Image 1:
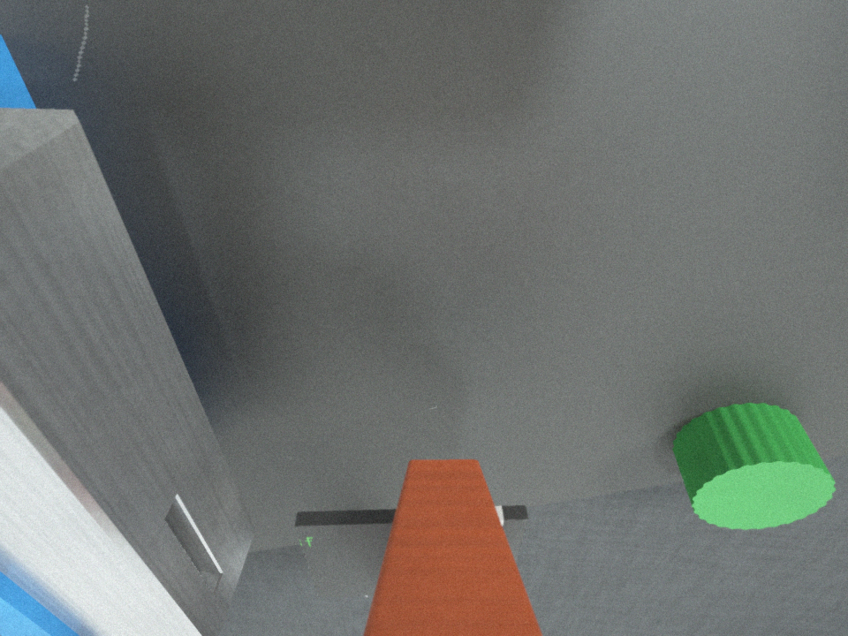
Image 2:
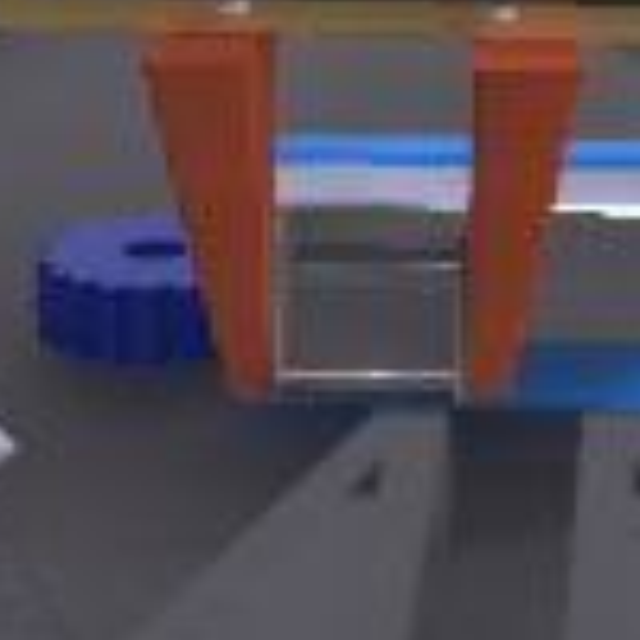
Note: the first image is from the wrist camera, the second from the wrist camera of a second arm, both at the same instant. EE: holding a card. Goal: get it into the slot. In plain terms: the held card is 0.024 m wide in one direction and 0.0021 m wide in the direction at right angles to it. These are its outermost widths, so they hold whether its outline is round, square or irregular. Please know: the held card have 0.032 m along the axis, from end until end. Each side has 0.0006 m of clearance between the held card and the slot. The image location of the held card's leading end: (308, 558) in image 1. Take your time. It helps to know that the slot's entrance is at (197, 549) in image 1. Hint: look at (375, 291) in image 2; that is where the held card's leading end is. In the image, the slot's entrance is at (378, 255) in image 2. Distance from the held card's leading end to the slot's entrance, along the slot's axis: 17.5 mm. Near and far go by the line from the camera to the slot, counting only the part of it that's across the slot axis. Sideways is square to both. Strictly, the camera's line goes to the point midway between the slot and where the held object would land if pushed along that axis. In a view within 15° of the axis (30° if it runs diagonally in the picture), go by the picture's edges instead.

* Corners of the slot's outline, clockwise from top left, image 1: (176, 496), (222, 573), (214, 593), (166, 518)
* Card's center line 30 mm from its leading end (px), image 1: (504, 552)
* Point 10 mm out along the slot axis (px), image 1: (260, 554)
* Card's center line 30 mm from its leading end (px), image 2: (366, 387)
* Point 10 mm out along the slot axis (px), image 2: (375, 276)
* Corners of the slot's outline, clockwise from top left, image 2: (297, 243), (458, 246), (458, 266), (297, 263)
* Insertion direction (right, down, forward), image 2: [-0.04, -0.32, 0.95]
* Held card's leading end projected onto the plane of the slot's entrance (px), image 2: (380, 254)
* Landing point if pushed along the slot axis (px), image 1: (196, 549)
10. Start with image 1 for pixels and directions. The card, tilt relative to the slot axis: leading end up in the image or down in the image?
Down
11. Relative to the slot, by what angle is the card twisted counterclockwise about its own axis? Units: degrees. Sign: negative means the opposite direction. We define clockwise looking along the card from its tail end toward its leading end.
0.0
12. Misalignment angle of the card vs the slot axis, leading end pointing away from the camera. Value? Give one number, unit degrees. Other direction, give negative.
-2.5
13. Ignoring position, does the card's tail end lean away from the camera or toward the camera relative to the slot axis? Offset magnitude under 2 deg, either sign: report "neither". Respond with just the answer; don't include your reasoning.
Away
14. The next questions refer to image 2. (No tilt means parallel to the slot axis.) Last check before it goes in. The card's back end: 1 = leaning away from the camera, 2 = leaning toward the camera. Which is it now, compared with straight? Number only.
1
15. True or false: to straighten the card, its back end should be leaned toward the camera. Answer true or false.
true
